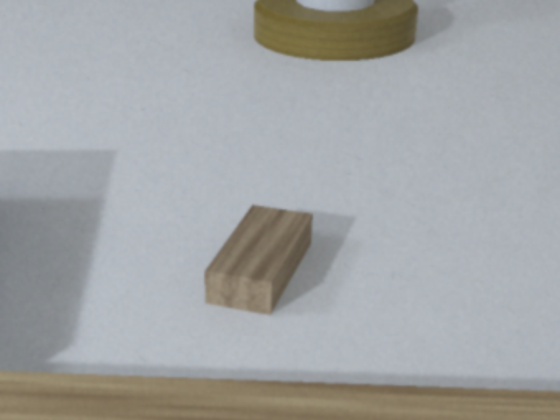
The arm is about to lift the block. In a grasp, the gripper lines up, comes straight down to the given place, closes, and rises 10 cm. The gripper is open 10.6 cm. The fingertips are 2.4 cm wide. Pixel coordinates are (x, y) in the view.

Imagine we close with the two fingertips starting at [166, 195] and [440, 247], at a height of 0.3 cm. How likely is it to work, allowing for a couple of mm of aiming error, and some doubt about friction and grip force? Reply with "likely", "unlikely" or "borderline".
borderline
